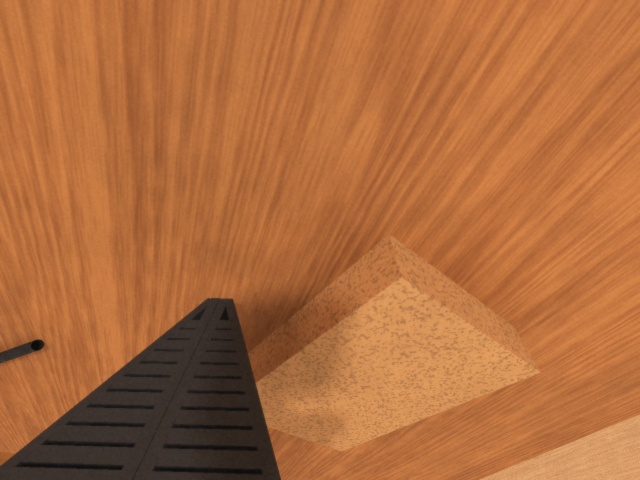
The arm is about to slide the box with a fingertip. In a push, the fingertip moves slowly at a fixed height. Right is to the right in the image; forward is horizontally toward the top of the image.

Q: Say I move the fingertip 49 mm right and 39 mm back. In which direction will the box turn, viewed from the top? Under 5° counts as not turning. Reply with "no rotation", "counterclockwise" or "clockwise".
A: no rotation

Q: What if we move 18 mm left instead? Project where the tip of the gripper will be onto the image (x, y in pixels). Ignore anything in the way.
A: (176, 305)

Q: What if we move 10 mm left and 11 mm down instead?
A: (206, 284)

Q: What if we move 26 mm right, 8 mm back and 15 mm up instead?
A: (285, 355)
